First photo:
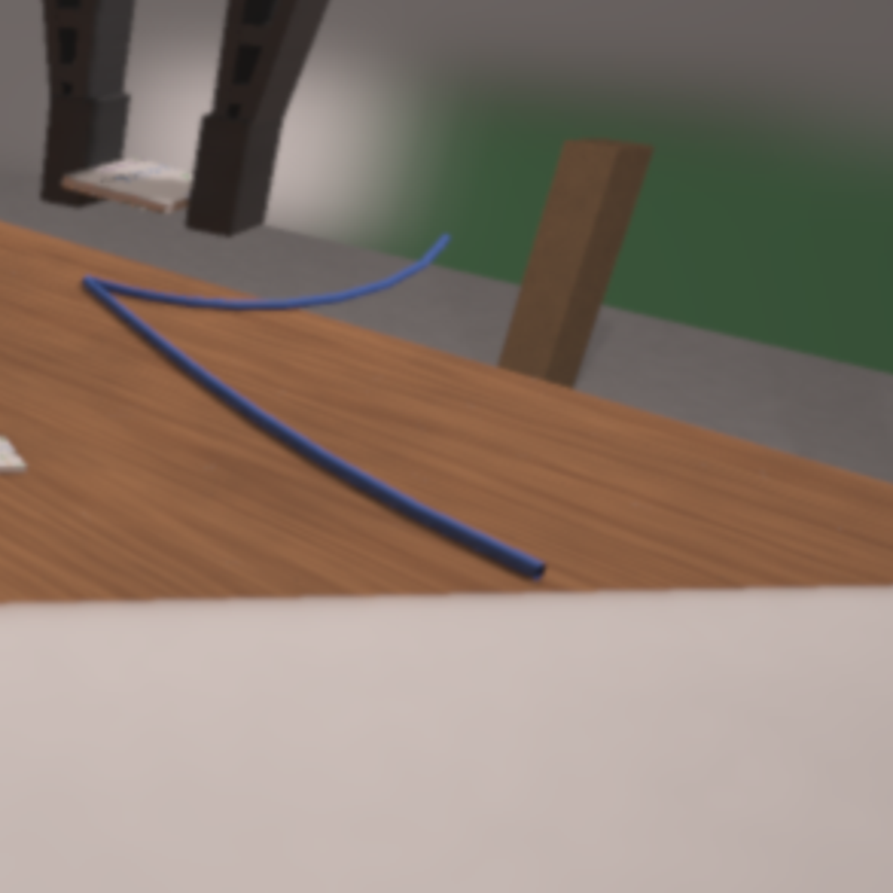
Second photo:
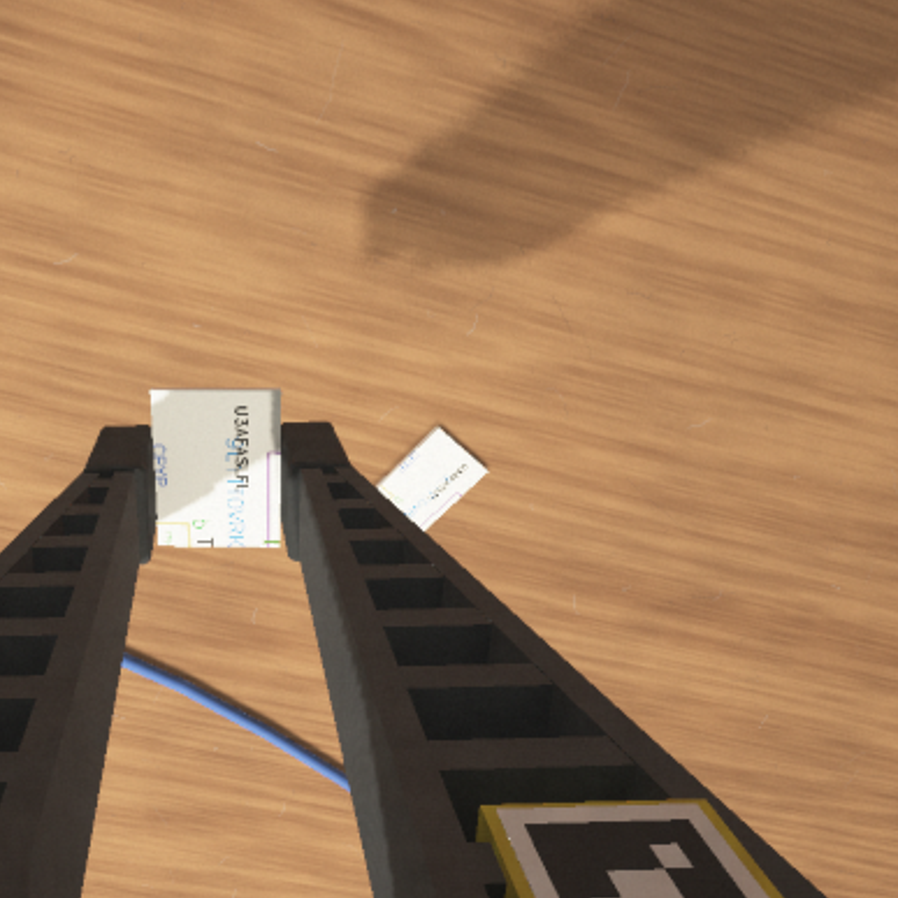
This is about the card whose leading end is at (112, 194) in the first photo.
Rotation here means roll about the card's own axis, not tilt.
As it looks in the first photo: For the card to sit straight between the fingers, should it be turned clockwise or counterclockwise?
Counterclockwise
